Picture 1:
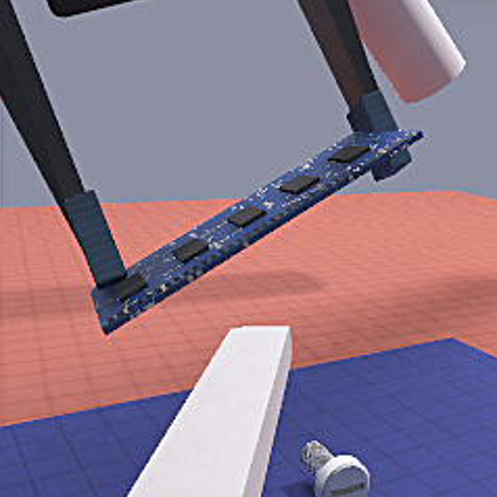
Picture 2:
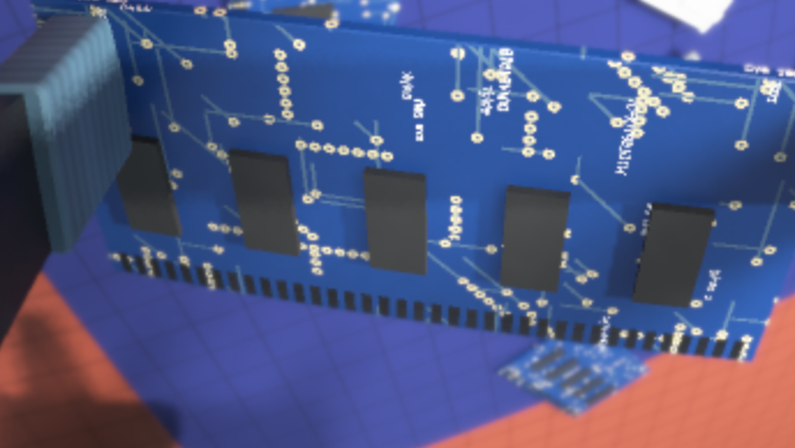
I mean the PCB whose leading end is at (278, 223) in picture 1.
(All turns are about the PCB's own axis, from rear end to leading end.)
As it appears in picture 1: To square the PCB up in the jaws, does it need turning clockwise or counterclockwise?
Clockwise

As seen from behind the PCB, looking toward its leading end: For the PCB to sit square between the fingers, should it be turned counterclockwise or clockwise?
Counterclockwise

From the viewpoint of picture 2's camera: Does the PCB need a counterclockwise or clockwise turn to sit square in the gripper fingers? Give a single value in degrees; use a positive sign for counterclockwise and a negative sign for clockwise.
10
